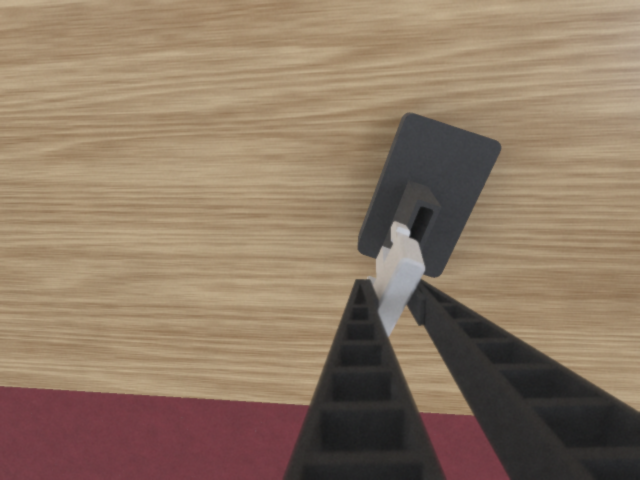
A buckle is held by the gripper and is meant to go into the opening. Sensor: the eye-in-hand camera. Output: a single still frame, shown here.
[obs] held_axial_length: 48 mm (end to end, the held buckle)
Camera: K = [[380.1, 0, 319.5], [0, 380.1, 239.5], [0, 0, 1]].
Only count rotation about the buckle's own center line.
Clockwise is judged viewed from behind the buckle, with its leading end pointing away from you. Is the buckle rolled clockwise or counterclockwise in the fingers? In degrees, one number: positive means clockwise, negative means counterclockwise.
+21
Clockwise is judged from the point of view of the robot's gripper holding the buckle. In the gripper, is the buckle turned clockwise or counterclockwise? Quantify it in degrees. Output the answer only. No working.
21° clockwise
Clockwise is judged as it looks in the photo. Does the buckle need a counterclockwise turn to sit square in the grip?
Yes
